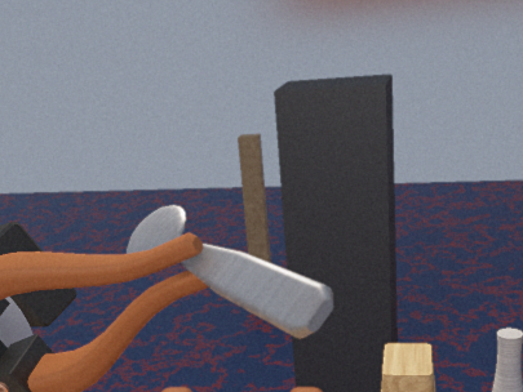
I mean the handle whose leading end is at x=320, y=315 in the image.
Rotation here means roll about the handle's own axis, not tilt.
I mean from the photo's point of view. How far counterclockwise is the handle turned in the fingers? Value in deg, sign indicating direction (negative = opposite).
14
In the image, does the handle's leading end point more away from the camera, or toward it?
Toward
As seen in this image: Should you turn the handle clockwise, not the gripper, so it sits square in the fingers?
Yes
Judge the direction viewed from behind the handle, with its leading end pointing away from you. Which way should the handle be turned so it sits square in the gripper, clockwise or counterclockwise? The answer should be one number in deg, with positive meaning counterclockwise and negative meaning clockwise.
14
